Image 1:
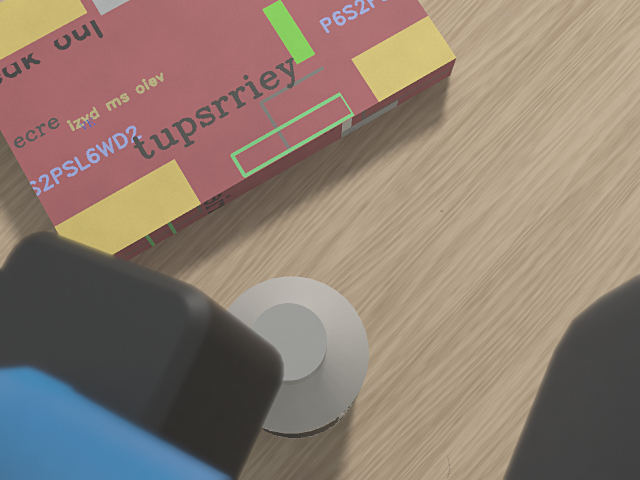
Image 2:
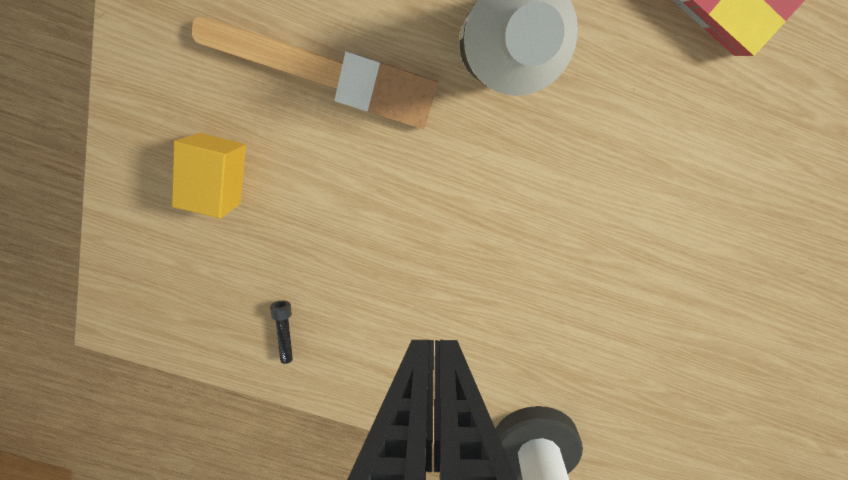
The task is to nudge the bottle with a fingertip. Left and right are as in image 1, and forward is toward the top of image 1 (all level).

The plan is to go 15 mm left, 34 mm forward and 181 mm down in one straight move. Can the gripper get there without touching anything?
Yes.
